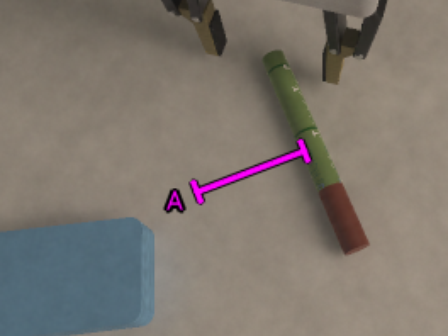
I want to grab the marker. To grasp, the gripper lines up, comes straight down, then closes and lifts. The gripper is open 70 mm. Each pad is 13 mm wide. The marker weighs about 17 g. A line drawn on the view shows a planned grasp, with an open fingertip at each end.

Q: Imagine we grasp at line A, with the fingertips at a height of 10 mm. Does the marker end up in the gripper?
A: No.
